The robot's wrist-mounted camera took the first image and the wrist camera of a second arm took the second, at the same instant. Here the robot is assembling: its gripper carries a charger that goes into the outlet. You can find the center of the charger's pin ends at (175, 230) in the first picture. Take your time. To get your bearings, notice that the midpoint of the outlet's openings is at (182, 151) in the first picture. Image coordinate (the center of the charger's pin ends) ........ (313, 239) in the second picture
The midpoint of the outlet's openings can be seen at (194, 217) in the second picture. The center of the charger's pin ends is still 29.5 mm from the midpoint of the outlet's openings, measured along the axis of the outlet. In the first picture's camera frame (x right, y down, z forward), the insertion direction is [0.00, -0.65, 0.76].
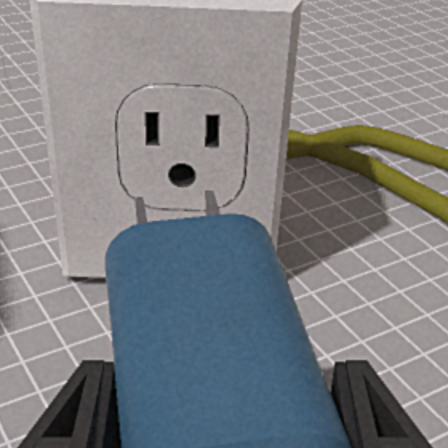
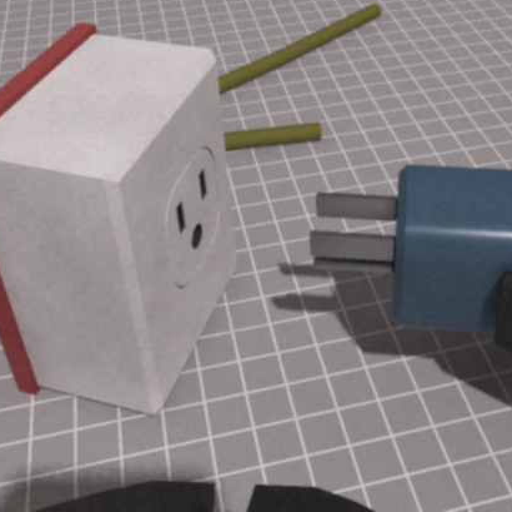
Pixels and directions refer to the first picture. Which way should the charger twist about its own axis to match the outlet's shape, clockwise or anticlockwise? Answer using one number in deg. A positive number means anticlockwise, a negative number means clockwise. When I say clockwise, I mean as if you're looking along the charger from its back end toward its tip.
-2
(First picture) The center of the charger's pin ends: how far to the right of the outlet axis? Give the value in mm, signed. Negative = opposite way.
0.1
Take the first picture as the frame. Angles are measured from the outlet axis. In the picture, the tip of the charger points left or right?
left
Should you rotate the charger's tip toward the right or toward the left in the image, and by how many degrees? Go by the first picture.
Toward the right, 10°
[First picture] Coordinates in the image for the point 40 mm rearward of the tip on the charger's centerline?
(210, 384)
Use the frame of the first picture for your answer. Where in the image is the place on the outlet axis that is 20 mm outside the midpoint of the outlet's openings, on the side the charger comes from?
(177, 202)
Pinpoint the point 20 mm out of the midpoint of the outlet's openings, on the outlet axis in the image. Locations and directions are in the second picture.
(274, 232)
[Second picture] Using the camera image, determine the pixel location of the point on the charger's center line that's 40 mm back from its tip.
(492, 250)
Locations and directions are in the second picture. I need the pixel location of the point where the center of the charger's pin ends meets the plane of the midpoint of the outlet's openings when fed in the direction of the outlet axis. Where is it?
(194, 217)
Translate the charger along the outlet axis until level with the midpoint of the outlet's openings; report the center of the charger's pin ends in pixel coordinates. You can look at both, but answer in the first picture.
(182, 152)
